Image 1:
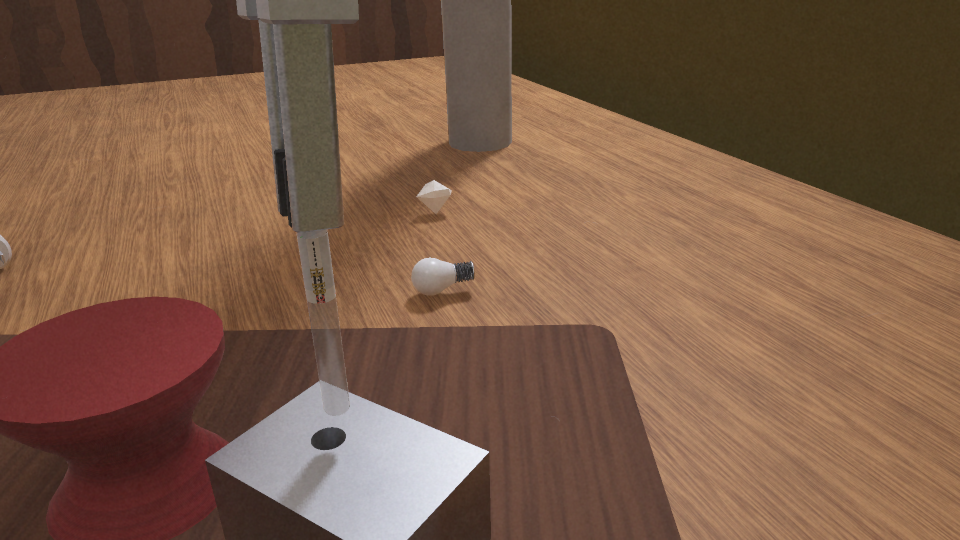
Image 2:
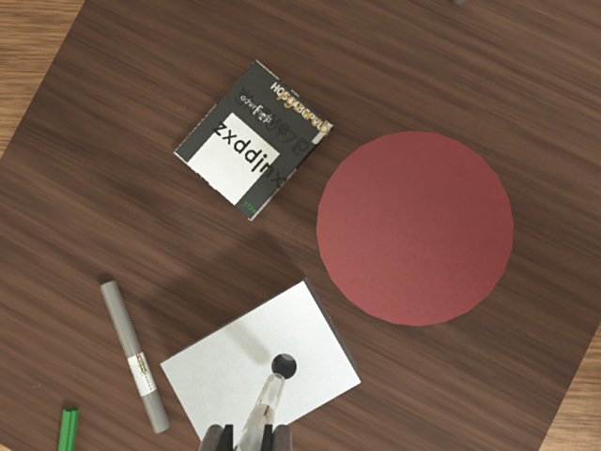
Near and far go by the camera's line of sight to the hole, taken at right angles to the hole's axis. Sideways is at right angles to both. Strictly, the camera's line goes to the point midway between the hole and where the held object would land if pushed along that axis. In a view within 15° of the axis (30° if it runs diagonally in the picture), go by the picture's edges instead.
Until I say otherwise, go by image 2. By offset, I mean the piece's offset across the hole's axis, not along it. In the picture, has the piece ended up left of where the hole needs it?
Yes

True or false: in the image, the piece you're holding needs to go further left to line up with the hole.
False

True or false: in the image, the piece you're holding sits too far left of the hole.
True

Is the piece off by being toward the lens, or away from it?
Away from the lens, 4.4 mm.

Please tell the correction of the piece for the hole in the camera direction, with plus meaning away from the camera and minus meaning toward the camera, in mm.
-4.4 mm

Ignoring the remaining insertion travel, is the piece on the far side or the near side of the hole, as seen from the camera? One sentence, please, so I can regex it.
It is on the far side.
